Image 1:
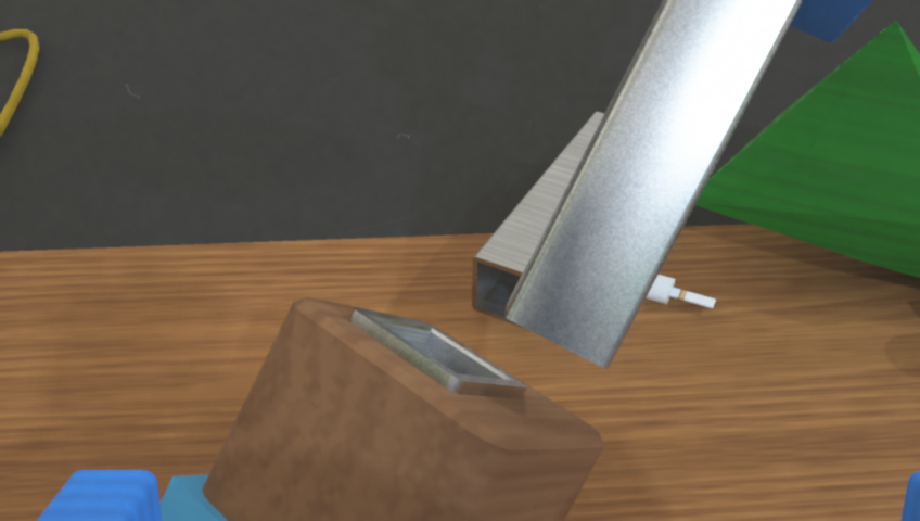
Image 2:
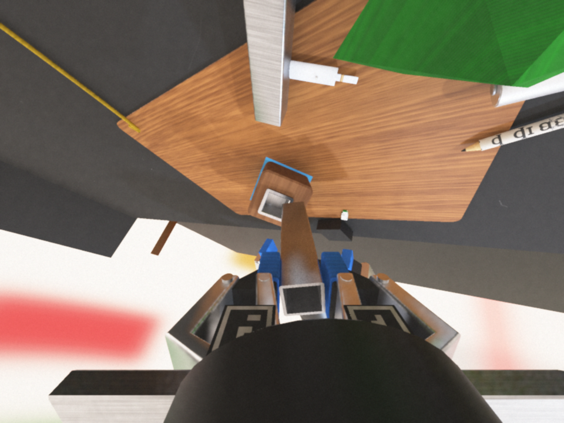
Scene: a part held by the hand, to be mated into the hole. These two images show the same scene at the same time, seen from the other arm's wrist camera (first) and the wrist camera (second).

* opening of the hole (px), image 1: [442, 348]
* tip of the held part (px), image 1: [554, 335]
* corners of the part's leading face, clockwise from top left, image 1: [506, 304], [597, 351], [609, 370], [504, 317]
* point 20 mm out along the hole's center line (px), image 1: [490, 254]
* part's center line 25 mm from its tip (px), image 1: [617, 213]
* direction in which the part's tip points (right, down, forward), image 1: [-0.45, 0.89, 0.09]
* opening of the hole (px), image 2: [275, 206]
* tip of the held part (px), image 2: [294, 212]
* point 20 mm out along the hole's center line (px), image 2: [274, 215]
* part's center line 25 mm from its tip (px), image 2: [295, 226]
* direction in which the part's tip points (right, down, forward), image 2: [0.00, -0.41, 0.91]
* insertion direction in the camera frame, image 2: [0.00, -0.41, 0.91]
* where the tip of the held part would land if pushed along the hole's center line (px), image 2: [293, 207]
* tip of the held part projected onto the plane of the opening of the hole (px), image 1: [523, 393]
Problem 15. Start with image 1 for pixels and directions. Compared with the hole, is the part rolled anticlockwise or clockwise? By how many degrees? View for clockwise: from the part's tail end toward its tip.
30 degrees anticlockwise
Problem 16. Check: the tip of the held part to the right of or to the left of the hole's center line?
right
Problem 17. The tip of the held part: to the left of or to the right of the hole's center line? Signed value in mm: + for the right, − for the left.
+17.2
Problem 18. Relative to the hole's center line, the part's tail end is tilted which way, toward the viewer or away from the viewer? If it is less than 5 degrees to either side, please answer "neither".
neither
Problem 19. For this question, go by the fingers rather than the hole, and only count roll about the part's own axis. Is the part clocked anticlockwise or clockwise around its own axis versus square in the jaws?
anticlockwise
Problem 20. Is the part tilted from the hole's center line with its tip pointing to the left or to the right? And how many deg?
0 degrees
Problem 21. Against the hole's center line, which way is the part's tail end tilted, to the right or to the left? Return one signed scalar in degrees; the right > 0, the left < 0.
0
